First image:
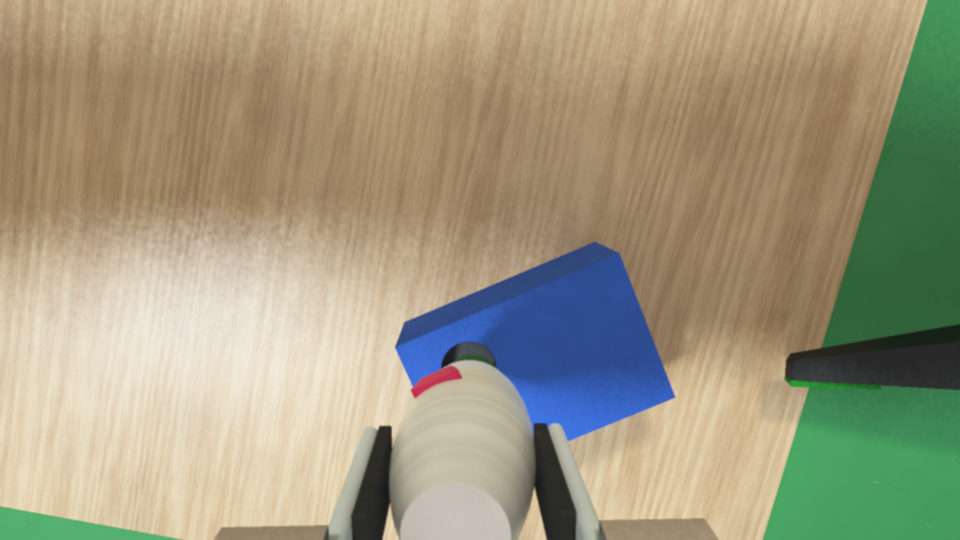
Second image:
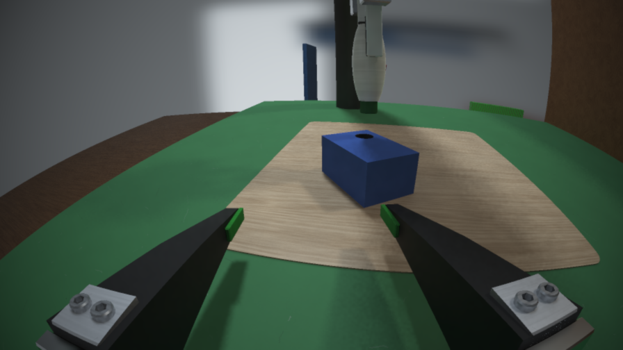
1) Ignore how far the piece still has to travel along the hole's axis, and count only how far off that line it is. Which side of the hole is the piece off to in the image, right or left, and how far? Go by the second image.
Right, 2.8 mm

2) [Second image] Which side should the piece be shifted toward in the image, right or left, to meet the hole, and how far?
Left, 2.8 mm

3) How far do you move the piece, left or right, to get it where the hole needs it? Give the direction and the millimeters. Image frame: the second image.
2.8 mm left

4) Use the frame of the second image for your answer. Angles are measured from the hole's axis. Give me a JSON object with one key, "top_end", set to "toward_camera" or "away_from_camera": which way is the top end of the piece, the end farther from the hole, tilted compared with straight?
{"top_end": "away_from_camera"}
